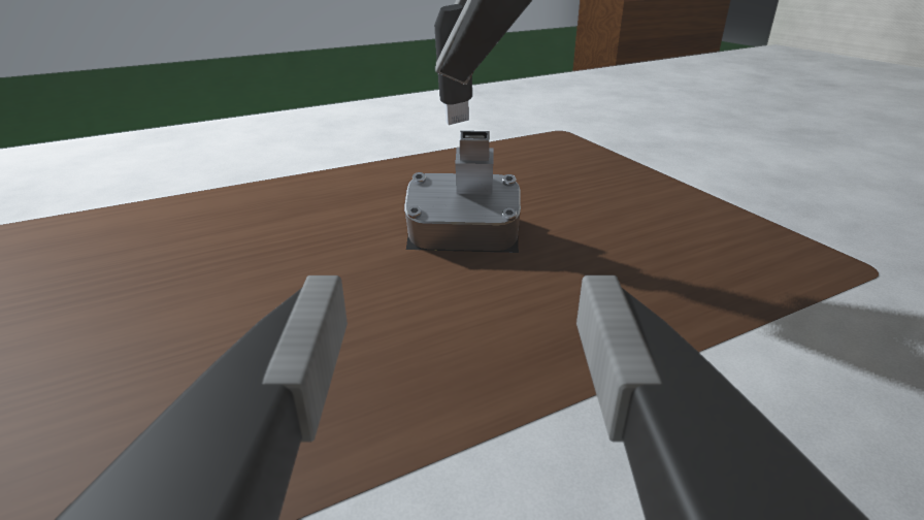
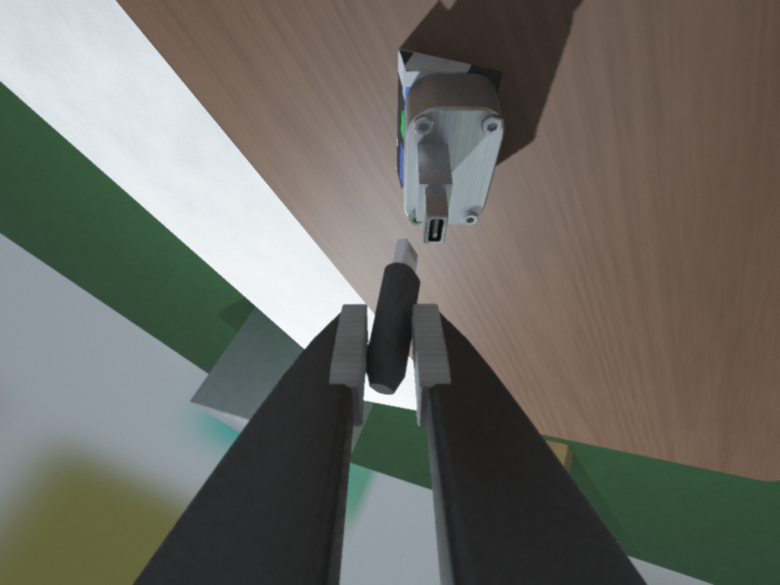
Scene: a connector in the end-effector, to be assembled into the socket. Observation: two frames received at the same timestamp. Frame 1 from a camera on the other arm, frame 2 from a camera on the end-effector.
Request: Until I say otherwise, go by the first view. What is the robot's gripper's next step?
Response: Tilt the connector's tail end 10 degrees closer to the camera, pivoting on its tip. Twist it 26 degrees clockwise, as seen from its tail end. Move the connector 8 mm right and 9 mm closer to the camera. Then guide it straight in.
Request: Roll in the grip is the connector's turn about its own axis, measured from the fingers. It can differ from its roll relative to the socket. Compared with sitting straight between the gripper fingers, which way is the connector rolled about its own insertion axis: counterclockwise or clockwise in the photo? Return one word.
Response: counterclockwise
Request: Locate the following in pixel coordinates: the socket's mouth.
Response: x=474, y=135
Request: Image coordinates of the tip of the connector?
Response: x=457, y=121
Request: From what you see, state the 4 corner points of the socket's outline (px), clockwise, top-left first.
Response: x=462, y=131, x=487, y=132, x=486, y=138, x=462, y=138
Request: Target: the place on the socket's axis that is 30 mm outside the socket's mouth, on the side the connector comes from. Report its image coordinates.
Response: x=474, y=77
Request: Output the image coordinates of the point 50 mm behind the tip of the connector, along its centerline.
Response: x=451, y=7
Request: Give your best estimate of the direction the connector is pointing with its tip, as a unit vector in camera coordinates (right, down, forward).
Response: [0.04, 0.73, 0.68]
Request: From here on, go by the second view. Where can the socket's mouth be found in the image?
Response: x=435, y=230
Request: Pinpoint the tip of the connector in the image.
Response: x=408, y=247
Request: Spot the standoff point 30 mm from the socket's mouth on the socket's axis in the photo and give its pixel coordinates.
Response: x=442, y=310
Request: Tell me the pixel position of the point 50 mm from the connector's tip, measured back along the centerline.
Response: x=381, y=389
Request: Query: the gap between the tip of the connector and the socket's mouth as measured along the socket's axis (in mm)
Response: 1 mm
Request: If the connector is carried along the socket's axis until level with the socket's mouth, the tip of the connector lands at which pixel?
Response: x=407, y=246
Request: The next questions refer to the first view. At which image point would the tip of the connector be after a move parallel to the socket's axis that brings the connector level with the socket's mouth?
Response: x=457, y=122
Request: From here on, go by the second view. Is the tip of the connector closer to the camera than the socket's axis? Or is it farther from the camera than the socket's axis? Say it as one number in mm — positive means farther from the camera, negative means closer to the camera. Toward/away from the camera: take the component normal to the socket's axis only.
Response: +7
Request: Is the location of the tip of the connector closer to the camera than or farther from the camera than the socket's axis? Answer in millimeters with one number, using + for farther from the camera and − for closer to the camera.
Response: +7
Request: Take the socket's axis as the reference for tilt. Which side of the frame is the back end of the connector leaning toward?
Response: Left
